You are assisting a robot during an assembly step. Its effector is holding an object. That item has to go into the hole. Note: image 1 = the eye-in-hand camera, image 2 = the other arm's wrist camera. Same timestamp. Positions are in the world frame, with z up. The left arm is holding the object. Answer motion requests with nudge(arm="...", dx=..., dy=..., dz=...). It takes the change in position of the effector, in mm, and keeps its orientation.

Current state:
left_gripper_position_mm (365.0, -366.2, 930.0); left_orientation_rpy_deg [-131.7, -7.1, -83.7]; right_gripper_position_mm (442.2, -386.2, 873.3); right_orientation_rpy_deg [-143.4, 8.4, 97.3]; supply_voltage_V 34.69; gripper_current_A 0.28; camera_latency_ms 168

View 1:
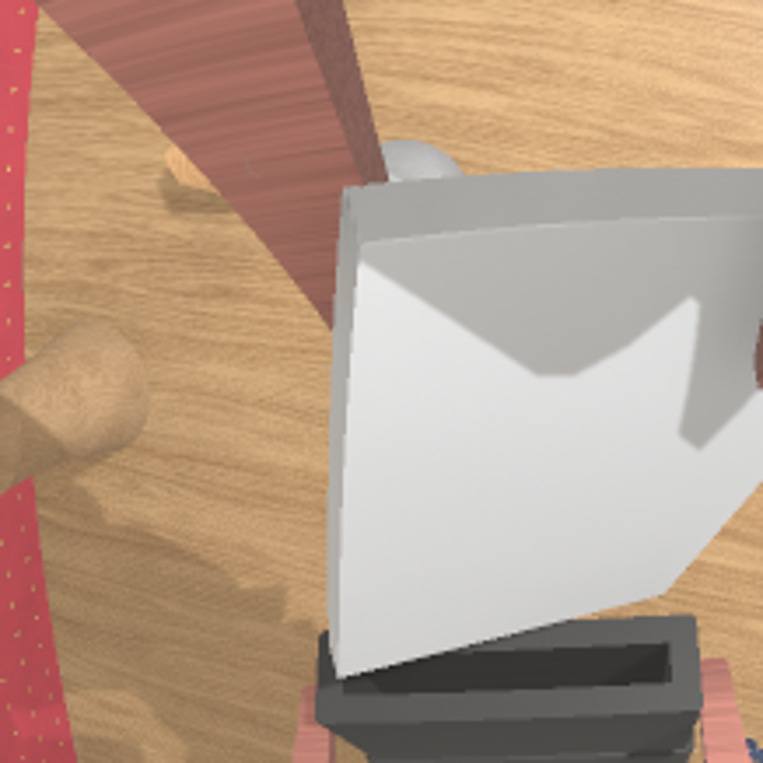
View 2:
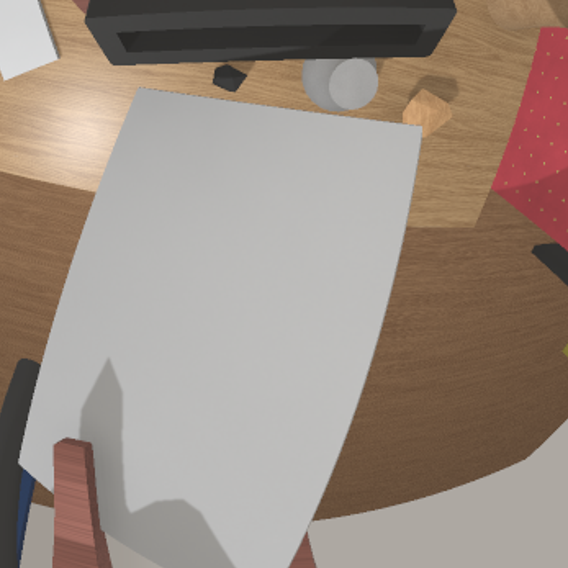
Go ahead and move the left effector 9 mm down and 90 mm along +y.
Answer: nudge(arm="left", dx=0.0, dy=90.0, dz=-9.0)

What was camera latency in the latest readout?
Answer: 168 ms
